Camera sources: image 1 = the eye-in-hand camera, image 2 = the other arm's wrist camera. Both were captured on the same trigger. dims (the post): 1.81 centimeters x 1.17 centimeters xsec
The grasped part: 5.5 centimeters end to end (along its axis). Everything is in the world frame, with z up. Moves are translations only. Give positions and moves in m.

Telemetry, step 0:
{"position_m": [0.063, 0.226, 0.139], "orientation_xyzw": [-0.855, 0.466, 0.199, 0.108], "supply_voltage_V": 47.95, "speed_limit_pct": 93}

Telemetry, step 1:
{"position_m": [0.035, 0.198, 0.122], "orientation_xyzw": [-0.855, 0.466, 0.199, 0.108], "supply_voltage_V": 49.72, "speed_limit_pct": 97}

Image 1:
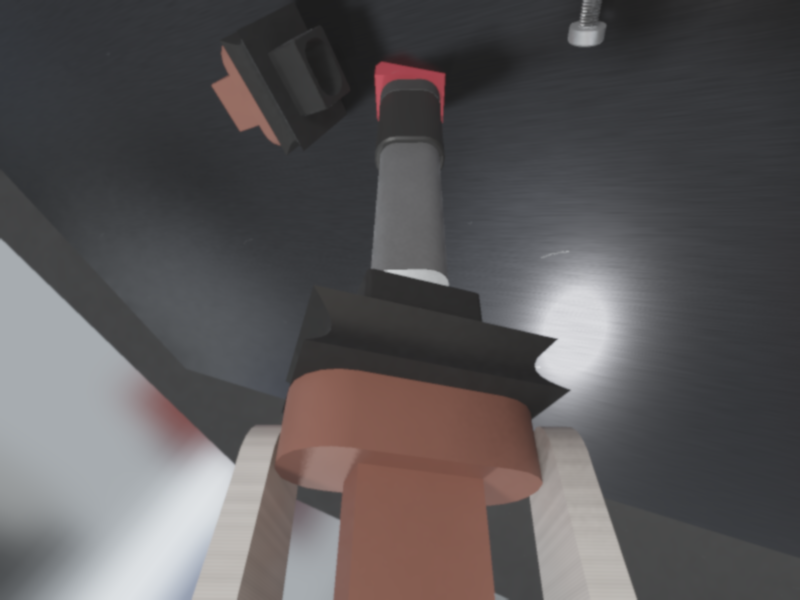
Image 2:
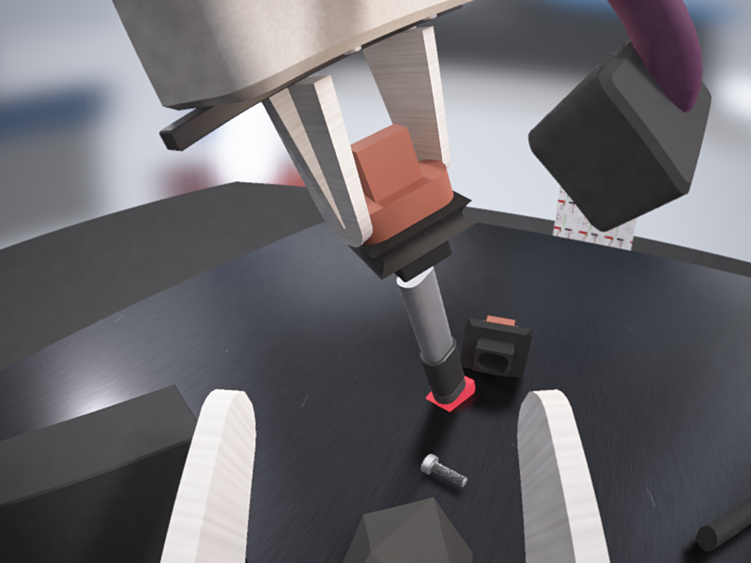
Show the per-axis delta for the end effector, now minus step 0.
[-0.028, -0.028, -0.017]
